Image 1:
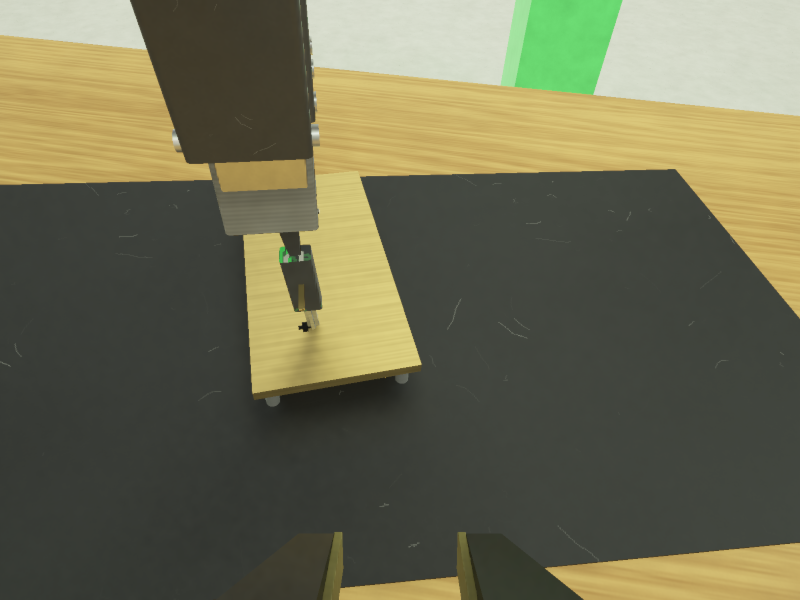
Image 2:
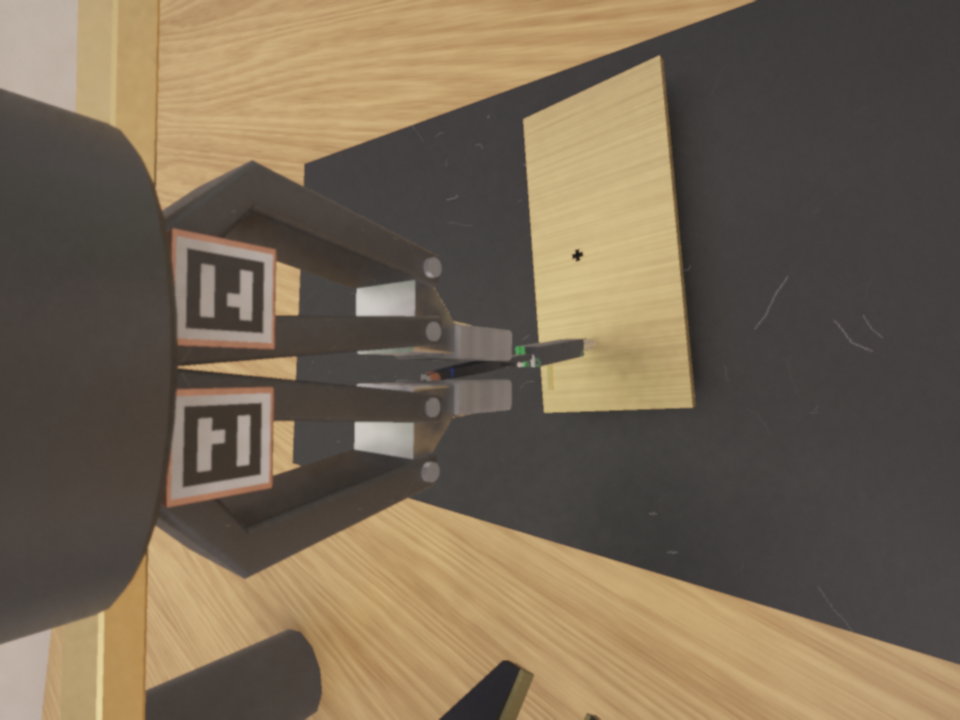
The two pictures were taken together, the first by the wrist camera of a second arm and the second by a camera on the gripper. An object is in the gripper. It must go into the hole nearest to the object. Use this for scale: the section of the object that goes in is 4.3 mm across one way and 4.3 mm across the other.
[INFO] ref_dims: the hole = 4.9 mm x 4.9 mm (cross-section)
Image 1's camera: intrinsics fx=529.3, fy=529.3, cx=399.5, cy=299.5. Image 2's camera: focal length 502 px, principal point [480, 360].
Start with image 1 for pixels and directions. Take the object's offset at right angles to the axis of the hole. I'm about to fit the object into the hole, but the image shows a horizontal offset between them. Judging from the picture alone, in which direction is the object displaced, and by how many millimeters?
Right, 3.3 mm.
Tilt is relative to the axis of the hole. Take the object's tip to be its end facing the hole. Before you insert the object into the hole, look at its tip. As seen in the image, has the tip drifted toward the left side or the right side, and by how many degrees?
The right side, 4 degrees
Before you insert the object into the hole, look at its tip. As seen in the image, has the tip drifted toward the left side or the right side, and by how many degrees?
The right side, 4 degrees
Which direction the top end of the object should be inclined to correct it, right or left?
It should be inclined to the right.
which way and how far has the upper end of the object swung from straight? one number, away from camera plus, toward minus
-8°
